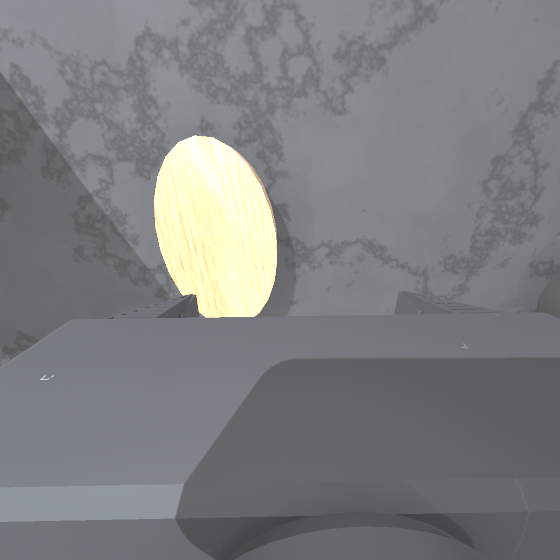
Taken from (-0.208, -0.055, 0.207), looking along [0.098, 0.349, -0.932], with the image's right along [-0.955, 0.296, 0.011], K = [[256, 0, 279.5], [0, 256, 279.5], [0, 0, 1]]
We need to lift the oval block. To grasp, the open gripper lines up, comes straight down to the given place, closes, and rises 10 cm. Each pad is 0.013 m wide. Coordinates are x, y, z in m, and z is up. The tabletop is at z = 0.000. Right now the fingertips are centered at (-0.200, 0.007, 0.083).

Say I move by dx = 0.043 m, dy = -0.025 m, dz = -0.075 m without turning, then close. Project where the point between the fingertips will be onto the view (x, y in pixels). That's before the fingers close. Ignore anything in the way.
(229, 249)

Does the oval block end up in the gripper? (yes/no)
yes

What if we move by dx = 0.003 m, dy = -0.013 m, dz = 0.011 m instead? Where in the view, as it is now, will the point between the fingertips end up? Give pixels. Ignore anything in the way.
(285, 293)

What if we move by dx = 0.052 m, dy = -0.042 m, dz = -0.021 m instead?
(188, 249)
